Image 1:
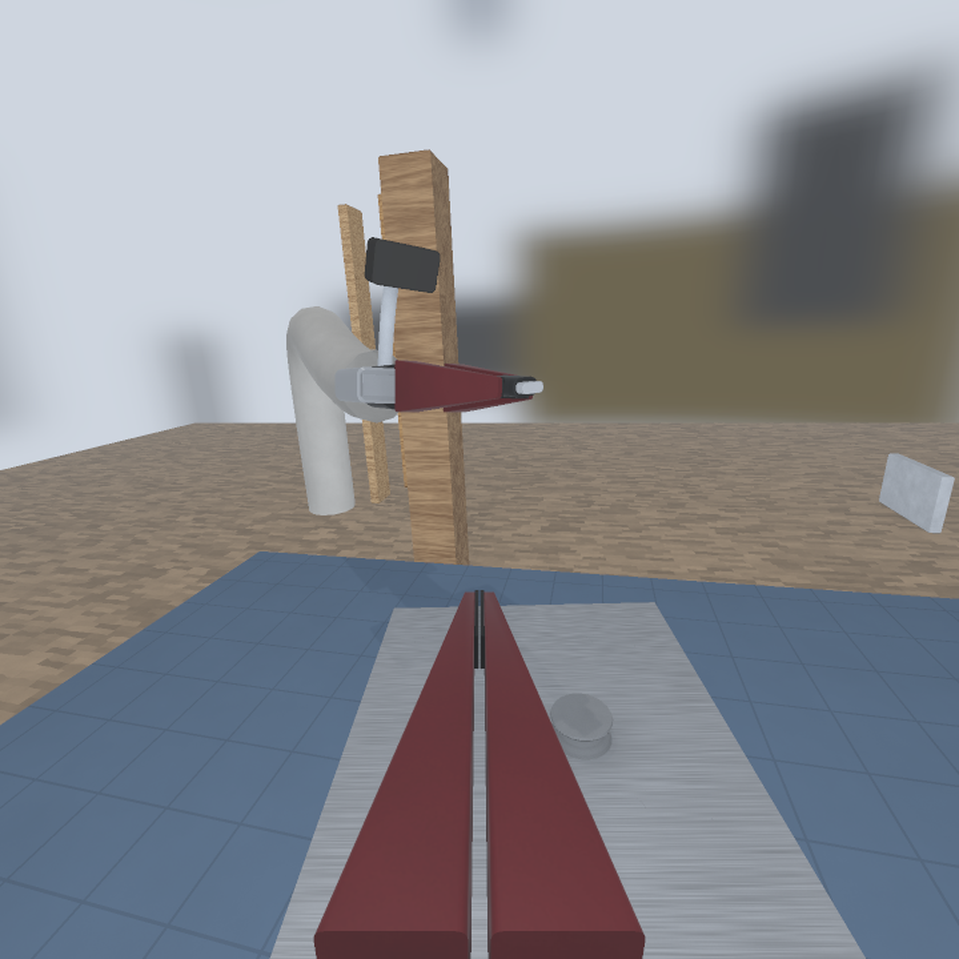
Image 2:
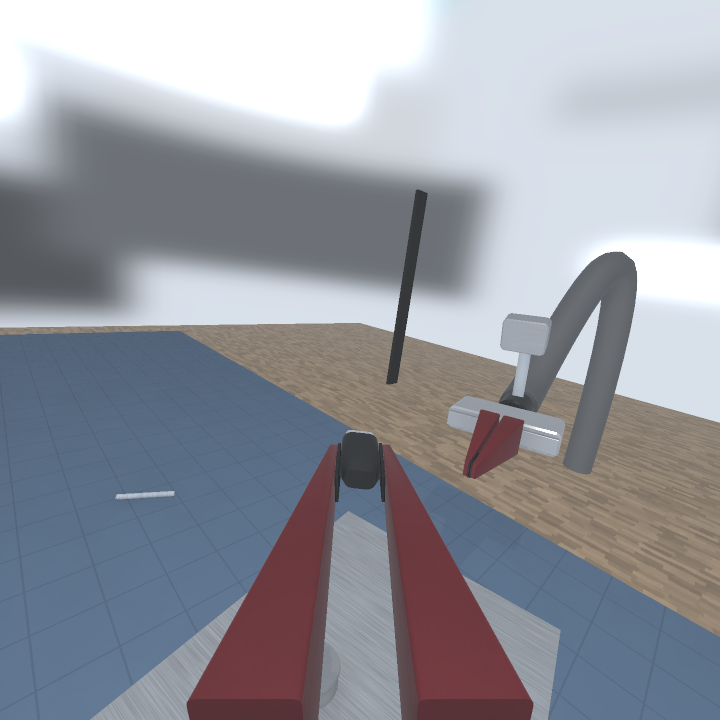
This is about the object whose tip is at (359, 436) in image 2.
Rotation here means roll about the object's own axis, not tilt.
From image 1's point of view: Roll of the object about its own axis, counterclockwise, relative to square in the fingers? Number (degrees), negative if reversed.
7

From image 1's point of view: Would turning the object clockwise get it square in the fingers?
Yes
